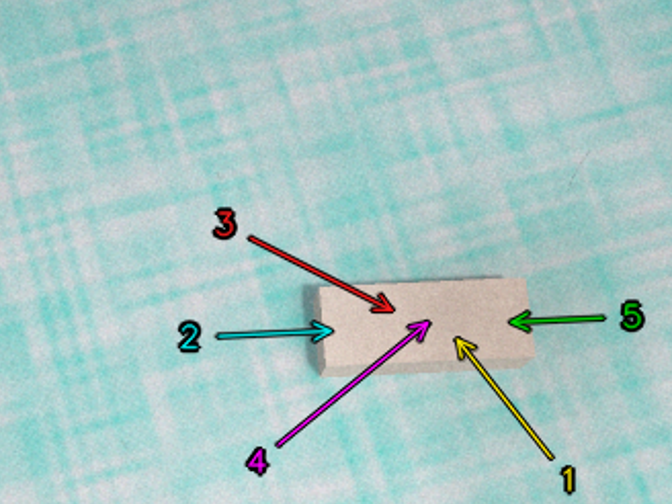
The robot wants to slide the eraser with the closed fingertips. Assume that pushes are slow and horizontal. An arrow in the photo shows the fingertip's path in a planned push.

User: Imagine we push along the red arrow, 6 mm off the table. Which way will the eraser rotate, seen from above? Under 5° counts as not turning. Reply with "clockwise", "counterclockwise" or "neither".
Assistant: counterclockwise
